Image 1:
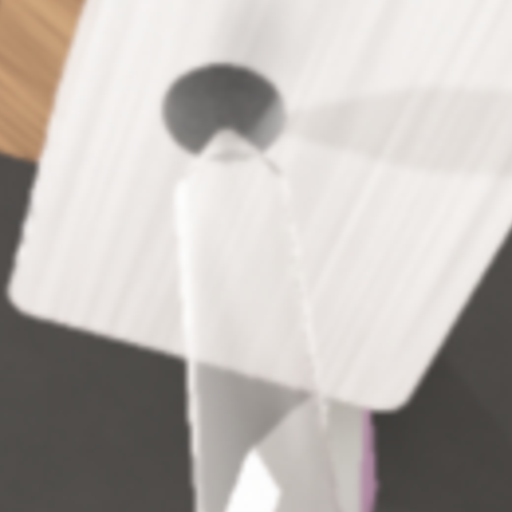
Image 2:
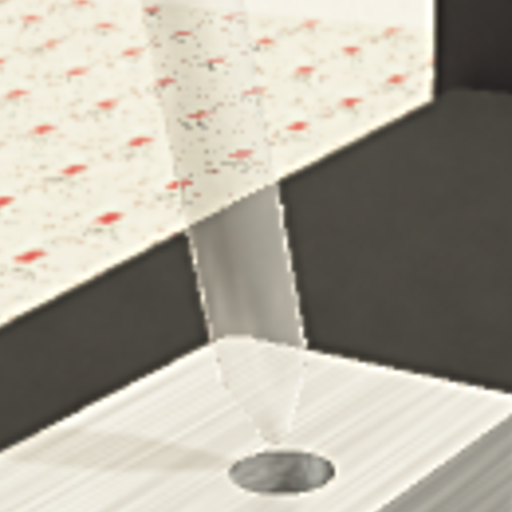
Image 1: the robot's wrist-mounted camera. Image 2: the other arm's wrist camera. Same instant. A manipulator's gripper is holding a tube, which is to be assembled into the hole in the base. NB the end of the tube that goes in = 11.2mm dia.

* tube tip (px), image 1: (227, 141)
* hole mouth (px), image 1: (223, 114)
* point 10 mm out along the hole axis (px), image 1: (217, 173)
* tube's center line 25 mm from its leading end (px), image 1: (243, 289)
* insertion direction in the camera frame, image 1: [0.12, -0.63, 0.77]
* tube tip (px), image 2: (277, 440)
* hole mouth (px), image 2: (281, 472)
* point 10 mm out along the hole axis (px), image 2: (279, 397)
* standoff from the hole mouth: 4.0 mm
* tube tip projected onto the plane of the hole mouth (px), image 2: (278, 470)
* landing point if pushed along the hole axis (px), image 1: (229, 118)
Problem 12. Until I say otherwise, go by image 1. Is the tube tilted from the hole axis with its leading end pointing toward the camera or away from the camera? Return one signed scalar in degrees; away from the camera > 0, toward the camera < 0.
5.4
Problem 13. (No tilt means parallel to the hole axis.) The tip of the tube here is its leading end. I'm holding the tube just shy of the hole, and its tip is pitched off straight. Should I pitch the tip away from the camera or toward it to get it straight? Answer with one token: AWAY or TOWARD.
TOWARD
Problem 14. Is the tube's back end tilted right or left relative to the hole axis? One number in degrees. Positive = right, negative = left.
6.8
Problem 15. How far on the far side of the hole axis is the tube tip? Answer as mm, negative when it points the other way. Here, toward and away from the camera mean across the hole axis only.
0.5
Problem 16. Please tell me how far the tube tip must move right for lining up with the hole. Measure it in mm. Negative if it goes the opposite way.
-0.7
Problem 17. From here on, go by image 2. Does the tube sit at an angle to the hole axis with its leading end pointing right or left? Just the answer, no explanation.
right
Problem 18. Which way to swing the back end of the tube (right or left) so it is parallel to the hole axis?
right
